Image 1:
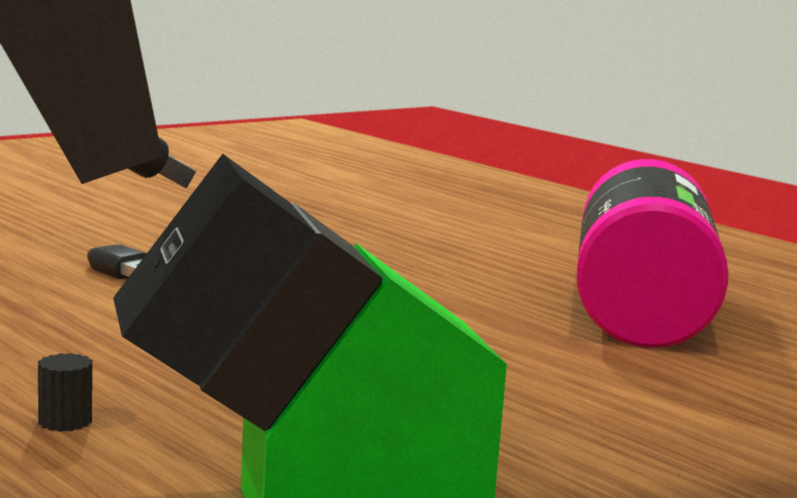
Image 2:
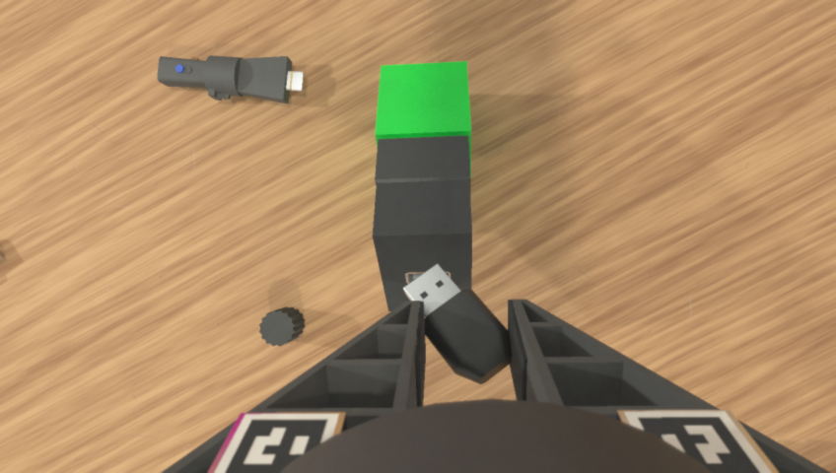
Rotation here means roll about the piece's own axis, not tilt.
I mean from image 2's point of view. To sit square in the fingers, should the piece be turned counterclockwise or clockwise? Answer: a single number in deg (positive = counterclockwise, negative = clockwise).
-8
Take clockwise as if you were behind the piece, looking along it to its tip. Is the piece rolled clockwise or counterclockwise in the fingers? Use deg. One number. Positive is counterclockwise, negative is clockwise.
+8
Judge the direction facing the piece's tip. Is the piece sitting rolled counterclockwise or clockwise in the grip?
clockwise
